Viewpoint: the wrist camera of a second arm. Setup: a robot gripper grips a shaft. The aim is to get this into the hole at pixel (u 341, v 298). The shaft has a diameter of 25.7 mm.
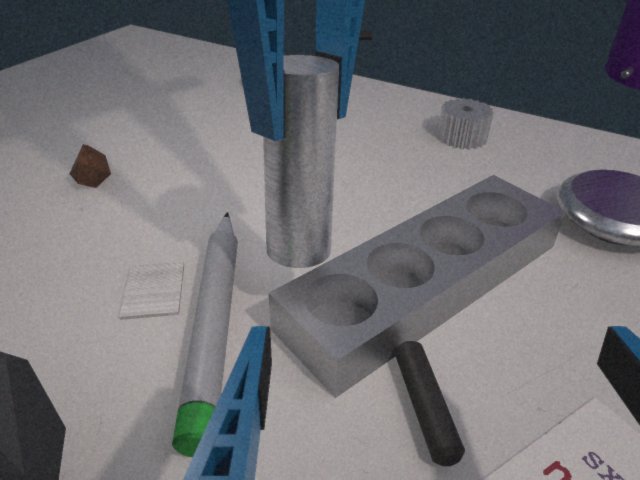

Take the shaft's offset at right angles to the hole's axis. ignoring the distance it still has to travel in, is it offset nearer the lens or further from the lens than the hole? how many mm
further from the lens, 18.3 mm
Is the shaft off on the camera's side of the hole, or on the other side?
the other side
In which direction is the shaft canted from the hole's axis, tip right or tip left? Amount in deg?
Left, 0.9 deg
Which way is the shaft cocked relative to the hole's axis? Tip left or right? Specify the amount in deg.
Left, 0.9 deg
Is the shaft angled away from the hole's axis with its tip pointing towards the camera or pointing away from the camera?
Towards
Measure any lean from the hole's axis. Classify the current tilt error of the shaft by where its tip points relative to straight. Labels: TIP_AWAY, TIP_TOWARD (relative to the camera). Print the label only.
TIP_TOWARD
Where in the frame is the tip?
(298, 249)
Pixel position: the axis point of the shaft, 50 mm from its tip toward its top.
(299, 129)
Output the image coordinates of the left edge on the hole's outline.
(304, 298)
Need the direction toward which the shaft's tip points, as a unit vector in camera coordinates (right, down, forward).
[-0.02, 0.85, 0.52]
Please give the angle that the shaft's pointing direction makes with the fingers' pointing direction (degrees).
0.0 deg
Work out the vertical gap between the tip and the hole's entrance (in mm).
8.8 mm
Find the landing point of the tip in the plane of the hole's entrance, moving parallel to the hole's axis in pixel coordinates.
(299, 266)
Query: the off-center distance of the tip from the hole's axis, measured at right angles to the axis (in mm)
24.8 mm
